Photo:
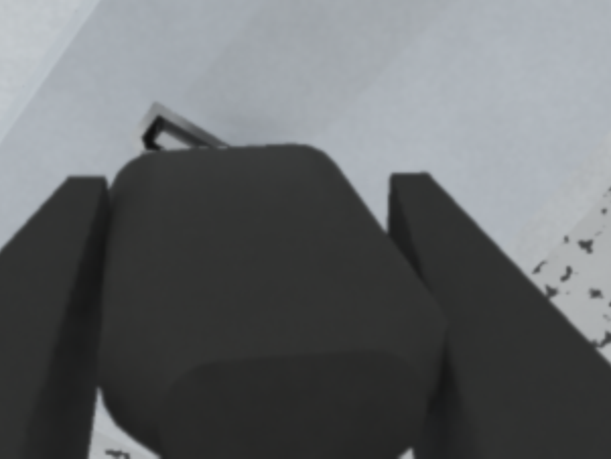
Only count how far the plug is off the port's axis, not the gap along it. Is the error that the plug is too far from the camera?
No
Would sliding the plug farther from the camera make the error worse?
No
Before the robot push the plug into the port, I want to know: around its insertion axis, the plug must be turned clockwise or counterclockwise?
Clockwise
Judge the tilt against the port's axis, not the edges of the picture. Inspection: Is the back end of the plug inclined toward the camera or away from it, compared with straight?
The back end is inclined 16° toward the camera.
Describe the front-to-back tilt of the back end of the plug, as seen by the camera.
Leaning toward the camera
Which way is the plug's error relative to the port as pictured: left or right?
Right
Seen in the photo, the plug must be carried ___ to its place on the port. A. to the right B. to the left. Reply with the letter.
B
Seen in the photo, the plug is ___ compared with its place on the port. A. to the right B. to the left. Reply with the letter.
A
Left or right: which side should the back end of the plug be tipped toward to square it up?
Left
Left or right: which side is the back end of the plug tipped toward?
Right
